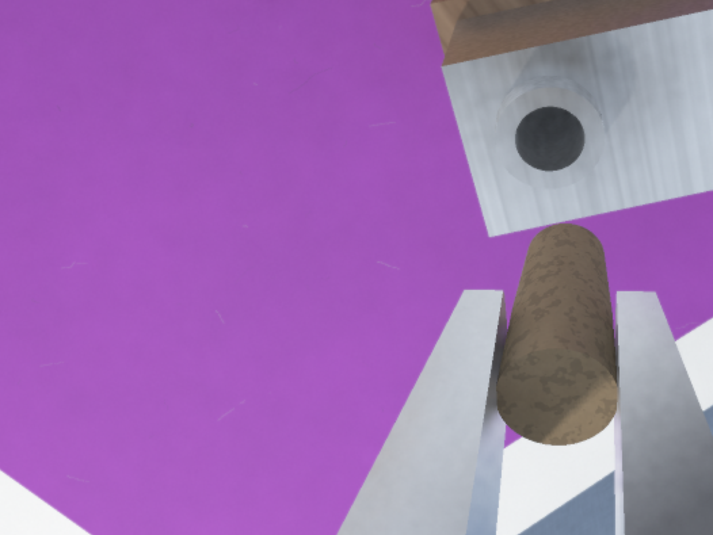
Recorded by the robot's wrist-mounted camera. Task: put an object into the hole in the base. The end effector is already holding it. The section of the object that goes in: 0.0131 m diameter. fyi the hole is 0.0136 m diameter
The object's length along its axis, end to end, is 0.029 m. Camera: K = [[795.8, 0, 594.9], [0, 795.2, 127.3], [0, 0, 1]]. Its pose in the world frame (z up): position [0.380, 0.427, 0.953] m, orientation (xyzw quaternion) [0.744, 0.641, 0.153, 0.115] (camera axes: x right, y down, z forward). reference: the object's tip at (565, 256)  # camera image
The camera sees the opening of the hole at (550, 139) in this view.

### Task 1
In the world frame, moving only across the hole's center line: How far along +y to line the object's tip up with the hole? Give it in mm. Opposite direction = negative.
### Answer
-1.0
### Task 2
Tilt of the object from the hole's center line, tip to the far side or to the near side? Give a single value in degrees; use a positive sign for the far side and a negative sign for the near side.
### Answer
-1
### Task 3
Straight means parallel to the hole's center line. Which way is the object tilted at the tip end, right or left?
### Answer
Right
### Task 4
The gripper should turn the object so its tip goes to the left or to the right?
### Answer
So the tip goes to the left.
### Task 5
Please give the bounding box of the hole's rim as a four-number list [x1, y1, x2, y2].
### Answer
[515, 106, 584, 171]
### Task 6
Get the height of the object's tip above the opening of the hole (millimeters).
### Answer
41.6 mm
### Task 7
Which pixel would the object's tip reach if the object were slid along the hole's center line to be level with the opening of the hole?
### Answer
(556, 146)
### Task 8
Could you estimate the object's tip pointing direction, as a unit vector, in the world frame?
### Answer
[-0.02, 0.08, -1.00]
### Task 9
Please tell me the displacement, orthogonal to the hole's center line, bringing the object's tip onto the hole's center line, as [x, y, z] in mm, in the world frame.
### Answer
[-1.6, -1.0, 0.0]
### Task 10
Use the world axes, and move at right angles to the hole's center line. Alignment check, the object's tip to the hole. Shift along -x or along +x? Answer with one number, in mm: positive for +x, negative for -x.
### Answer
-1.6
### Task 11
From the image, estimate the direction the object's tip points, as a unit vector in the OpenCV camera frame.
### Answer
[0.00, -0.39, 0.92]
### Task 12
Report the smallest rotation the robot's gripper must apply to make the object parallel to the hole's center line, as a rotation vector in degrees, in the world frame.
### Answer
[-5, -1, 0]
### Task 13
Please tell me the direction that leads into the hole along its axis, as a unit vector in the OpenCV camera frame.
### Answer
[-0.08, -0.37, 0.93]
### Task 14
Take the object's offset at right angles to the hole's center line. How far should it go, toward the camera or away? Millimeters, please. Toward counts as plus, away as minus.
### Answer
+1.5 mm
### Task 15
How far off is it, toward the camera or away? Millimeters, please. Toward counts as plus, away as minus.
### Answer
-1.5 mm
